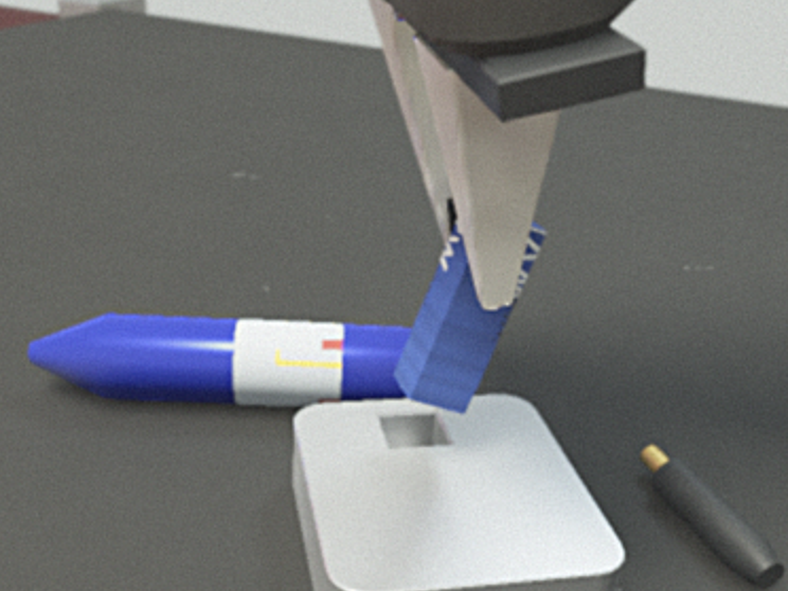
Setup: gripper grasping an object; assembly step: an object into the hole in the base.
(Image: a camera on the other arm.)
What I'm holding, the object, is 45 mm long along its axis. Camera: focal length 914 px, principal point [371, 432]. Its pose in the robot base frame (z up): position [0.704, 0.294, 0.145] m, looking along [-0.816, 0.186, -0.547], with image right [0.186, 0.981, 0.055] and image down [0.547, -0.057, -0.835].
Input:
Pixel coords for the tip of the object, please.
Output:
[428, 395]
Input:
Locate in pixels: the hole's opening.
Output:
[413, 428]
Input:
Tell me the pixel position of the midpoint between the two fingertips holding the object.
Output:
[477, 276]
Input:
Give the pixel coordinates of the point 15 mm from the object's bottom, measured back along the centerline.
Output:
[452, 337]
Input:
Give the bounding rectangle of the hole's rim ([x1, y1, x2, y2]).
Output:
[378, 410, 451, 447]
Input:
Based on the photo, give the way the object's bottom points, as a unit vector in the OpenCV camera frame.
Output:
[-0.36, 0.86, 0.36]
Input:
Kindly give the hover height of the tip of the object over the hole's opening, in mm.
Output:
14
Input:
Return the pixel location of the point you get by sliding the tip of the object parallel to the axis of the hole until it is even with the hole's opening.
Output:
[422, 445]
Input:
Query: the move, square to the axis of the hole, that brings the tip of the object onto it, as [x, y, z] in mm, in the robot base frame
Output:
[-7.9, -0.5, 0.0]
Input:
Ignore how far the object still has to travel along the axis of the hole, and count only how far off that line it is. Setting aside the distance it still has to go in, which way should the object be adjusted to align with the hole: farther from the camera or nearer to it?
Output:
Farther
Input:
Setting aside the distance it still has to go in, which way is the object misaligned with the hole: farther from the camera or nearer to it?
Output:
Nearer
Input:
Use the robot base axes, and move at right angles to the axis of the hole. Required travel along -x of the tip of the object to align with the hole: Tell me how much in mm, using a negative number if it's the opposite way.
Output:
8
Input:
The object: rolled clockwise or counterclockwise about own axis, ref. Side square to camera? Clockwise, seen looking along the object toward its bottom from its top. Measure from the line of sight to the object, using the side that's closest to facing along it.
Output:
counterclockwise
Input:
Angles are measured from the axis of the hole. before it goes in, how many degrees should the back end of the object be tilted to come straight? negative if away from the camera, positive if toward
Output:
+12.1°
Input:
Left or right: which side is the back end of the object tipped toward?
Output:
Right
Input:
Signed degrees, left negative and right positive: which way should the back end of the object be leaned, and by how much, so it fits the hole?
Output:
-16.6°
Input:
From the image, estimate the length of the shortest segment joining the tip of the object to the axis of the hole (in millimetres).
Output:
8
